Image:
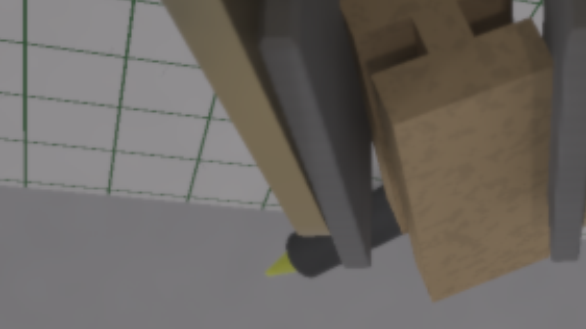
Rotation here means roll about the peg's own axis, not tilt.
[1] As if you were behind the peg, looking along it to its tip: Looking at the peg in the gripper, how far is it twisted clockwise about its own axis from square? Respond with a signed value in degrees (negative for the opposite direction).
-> -21
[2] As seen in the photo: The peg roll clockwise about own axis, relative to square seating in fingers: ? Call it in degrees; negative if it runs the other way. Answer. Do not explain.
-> -21
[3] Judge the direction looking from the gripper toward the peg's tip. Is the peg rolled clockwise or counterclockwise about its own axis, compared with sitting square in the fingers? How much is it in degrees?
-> Counterclockwise, 21°
